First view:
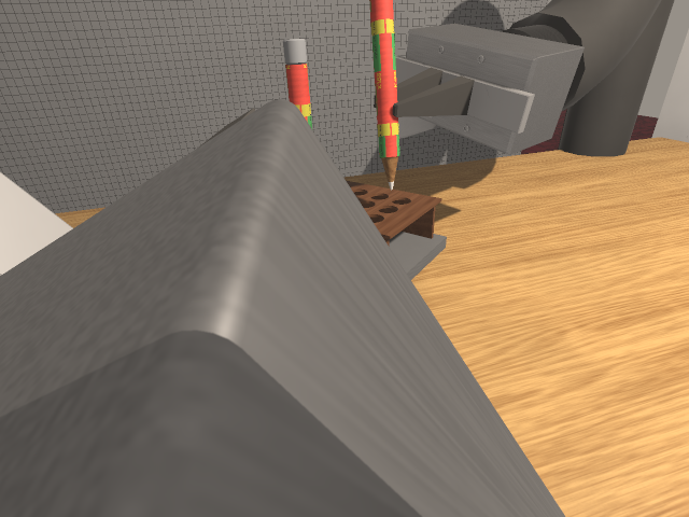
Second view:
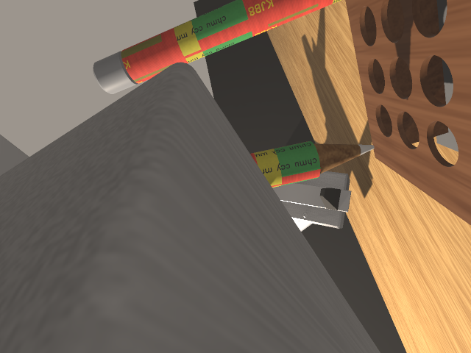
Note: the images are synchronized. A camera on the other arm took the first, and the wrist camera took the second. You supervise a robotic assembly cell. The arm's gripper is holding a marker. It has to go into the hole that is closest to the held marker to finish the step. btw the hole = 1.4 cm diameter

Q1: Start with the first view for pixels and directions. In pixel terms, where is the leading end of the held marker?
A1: (391, 189)
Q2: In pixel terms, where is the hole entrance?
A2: (387, 209)
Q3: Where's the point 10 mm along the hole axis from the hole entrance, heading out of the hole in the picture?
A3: (388, 195)
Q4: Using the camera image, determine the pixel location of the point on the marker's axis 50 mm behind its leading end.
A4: (387, 109)
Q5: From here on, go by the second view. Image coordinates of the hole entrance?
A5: (407, 130)
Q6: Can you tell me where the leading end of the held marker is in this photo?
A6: (373, 146)
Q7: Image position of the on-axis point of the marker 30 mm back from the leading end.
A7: (289, 164)
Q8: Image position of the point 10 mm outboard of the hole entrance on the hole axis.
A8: (378, 139)
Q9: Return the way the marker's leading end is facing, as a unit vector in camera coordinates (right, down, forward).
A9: [0.98, -0.21, -0.01]
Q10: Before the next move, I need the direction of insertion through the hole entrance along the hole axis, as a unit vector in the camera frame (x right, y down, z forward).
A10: [0.94, -0.30, -0.18]
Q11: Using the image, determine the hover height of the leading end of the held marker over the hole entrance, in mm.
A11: 13.1 mm
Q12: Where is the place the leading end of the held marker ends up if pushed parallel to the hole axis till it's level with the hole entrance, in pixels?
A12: (412, 134)
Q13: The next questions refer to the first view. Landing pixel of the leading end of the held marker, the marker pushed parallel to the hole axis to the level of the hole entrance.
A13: (391, 208)
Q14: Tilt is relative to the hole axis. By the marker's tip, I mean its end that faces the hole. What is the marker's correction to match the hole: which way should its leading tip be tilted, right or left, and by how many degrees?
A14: Left, 4 degrees
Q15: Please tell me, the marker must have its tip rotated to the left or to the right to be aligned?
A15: To the left.
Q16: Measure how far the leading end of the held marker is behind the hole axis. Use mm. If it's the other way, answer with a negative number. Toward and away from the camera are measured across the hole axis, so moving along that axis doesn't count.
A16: 2.0
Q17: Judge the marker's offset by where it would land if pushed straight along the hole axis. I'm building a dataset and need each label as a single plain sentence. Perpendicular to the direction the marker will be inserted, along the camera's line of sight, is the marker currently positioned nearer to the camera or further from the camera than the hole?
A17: It is positioned further from the camera.
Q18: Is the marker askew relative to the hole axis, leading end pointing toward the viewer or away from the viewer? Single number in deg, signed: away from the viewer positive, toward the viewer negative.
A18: -11
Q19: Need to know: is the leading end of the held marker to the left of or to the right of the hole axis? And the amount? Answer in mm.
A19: right, 2.2 mm
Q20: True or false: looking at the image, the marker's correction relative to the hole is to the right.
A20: False
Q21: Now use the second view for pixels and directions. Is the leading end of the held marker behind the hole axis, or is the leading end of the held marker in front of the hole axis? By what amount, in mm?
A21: in front, 2.3 mm
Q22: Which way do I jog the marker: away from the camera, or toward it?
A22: away
